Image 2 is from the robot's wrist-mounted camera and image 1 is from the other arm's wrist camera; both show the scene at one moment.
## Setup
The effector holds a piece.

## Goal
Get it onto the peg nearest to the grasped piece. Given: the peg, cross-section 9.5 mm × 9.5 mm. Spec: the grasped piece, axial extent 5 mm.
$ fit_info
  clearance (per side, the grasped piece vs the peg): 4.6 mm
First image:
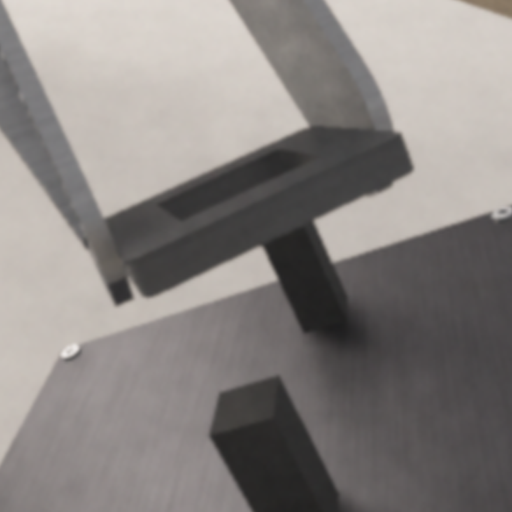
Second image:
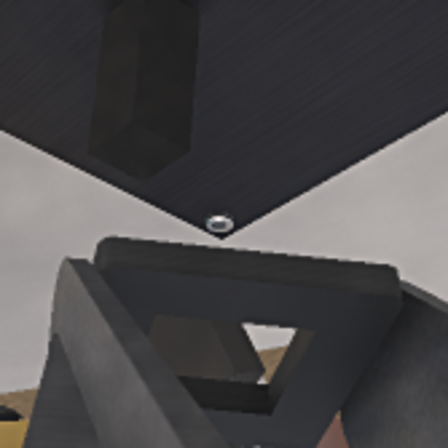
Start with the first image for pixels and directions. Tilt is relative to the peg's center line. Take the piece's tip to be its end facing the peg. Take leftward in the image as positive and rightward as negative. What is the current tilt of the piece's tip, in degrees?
3.0°
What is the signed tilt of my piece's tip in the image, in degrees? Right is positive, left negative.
-3.0°
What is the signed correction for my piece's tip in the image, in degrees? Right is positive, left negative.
3.0°
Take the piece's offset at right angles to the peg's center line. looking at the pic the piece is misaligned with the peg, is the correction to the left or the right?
to the left
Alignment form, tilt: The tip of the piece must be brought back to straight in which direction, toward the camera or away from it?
The tip must be brought back 8.6° away from the camera.
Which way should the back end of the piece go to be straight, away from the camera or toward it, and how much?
Toward the camera, 8.6 degrees.
